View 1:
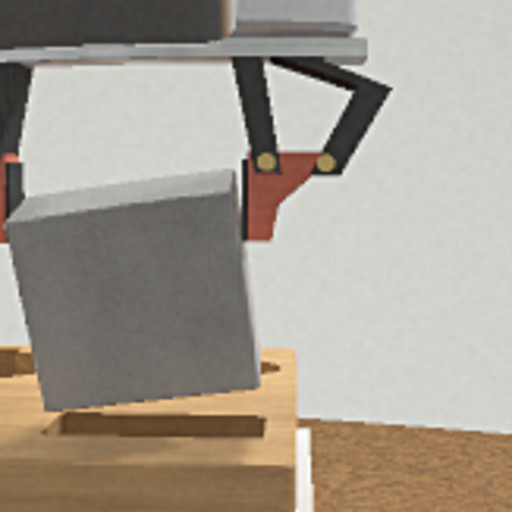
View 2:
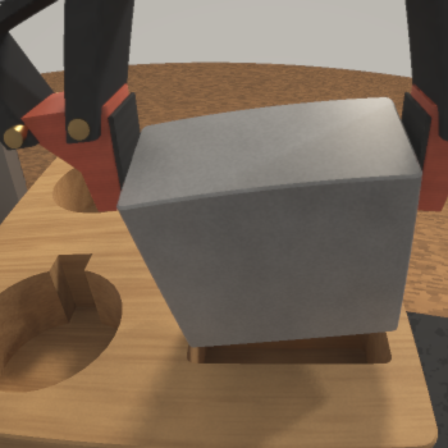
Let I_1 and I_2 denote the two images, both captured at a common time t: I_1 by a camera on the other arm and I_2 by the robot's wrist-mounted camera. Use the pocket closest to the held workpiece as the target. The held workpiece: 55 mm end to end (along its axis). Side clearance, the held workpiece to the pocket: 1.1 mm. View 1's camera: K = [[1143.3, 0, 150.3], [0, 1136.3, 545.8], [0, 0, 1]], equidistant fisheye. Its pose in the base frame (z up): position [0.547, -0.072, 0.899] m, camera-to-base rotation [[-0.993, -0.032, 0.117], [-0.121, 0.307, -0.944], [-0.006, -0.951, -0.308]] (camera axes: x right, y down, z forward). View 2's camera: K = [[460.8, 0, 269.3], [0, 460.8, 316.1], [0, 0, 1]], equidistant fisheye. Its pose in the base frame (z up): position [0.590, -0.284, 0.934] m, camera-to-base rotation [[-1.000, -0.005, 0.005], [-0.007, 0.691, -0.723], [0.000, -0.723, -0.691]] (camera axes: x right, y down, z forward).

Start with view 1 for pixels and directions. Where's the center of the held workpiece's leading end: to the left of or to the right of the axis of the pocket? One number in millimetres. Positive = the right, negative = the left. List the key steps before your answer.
Bottom at (155,381), pocket at (156,424)
Gap along the axis ≈ 12.9 mm
Pushed straight in, it lands at (155,425)
Its miss has a component of 0.6 px to the left
Scale that way ≈ 3.54 px/mm
Offset = 0.6 / 3.54 = 0.2 mm
Answer: -0.2

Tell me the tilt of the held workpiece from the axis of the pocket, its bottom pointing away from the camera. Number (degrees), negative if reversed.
12

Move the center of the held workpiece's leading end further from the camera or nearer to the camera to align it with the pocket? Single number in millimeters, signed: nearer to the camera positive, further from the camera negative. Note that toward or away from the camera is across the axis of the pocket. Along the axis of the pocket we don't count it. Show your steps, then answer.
View 1: bottom at (155,381), pocket at (156,424)
View 2: bottom at (290,296), pocket at (289,325)
Let g be the gap along the axis, d the offset away from view 1's camera, and s the offset to the right in view 1
s ≈ -0.2 mm
In view 1 it looks 12.3 mm out along the axis: 0.98 g + 0.2 d = 12.3
In view 2 it looks 8.3 mm out along the axis: 0.71 g + 0.69 d + 0.12 s = 8.3
Solving: g = 12.8 mm, d = -1.1 mm
Answer: -1.1

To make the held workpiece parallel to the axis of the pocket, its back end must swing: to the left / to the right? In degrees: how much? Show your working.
Bottom at (155,381)
50 mm back along its center line: (125,209)
If it were straight, that would be at (154,203)
The difference has a component of 28.8 px to the left
At about 3.73 px/mm, that's 28.8 / 3.73 = 7.7 mm
Its back end leans asin(7.7 / 50) = 9° that way, so its bottom points to the right
Answer: 9° right
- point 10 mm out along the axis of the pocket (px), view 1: (156,390)
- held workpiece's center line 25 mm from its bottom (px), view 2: (280,238)
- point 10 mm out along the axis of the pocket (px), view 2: (290,301)
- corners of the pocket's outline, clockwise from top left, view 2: (198,291), (376,292), (393,363), (185,363)
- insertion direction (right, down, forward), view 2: [0.00, 0.72, 0.69]
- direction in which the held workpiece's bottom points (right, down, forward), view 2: [0.13, 0.55, 0.83]
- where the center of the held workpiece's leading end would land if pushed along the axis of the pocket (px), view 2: (288,327)

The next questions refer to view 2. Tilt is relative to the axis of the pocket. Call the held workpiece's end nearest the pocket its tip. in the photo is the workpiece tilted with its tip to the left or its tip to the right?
right
